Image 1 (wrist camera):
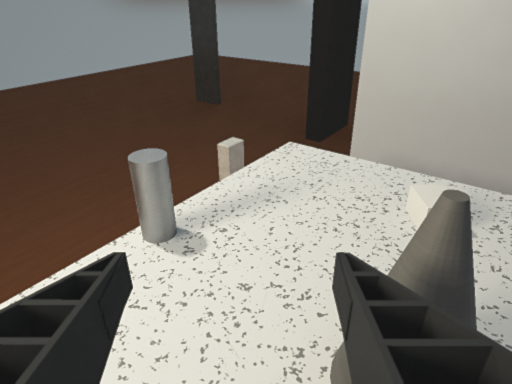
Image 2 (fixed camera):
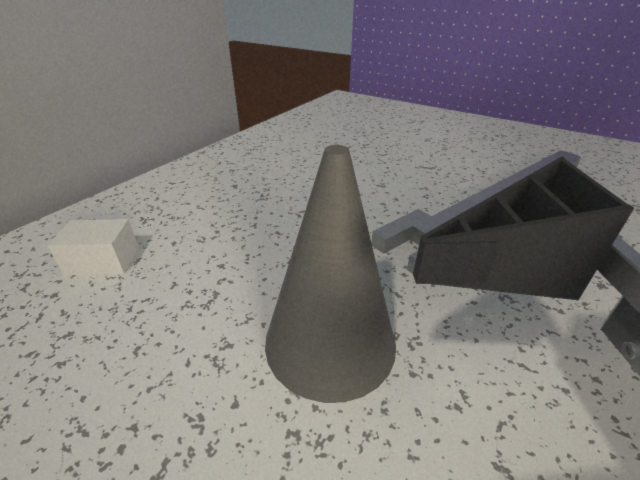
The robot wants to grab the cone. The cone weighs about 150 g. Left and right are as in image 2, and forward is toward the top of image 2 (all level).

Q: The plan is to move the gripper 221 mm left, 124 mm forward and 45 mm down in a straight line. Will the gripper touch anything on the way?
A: Yes.
